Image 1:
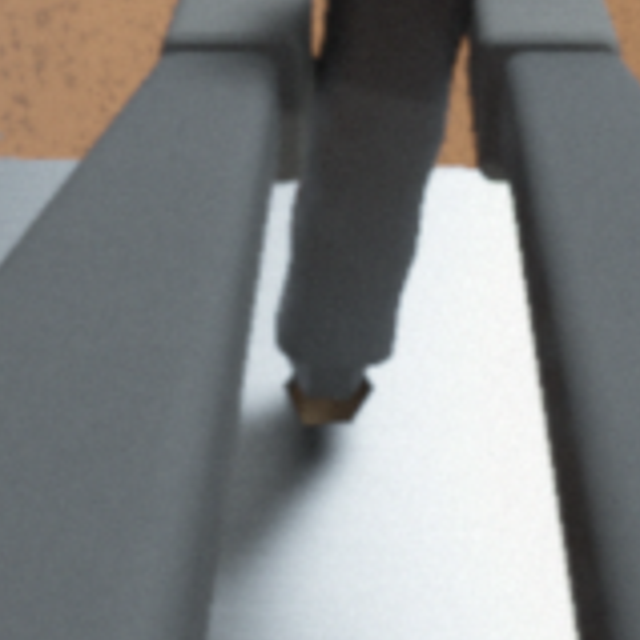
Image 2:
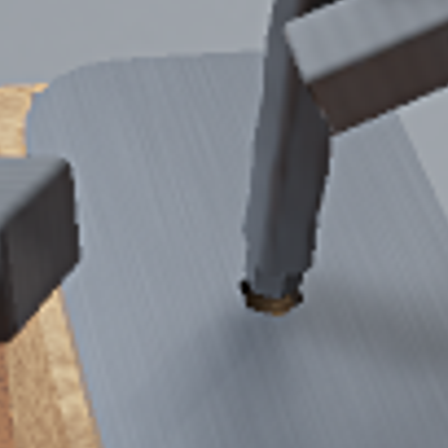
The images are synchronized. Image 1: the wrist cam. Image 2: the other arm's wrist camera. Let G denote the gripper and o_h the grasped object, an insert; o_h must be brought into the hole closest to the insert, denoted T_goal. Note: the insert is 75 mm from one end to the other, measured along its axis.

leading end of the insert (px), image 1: (328, 368)
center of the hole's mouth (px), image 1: (329, 387)
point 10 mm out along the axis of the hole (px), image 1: (331, 327)
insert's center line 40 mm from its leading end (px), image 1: (381, 87)
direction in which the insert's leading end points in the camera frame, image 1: [-0.13, 0.70, 0.70]
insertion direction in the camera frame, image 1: [-0.04, 0.69, 0.72]
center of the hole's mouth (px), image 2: (271, 291)
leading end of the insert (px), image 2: (272, 279)
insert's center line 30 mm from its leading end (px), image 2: (298, 105)
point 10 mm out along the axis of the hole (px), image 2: (282, 242)
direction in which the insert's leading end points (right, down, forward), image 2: [-0.22, 0.75, 0.62]
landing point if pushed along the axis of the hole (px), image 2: (269, 293)
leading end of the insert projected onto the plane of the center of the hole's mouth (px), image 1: (327, 384)

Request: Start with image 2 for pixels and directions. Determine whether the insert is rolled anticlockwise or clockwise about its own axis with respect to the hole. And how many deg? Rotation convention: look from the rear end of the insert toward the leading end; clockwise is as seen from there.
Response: 0 degrees

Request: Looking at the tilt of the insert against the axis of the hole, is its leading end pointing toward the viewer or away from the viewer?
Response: toward

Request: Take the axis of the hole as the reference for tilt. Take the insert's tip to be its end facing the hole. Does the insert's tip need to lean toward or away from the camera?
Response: It needs to lean away from the camera.
